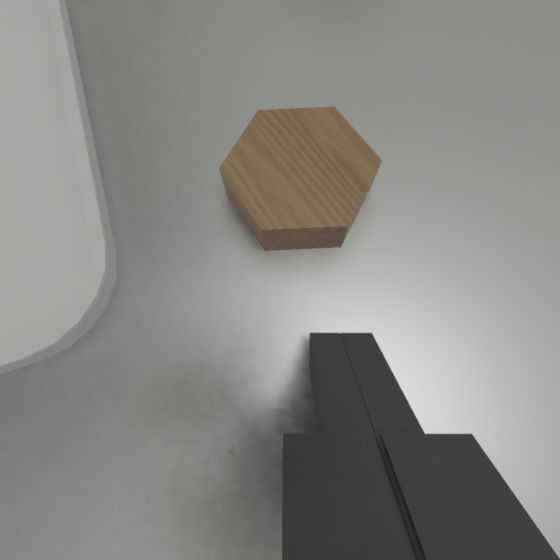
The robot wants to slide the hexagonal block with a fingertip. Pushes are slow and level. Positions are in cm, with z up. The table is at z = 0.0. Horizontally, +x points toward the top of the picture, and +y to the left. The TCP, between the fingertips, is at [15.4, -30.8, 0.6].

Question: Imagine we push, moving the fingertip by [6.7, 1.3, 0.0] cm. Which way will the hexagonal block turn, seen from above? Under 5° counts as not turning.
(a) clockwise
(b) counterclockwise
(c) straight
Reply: c
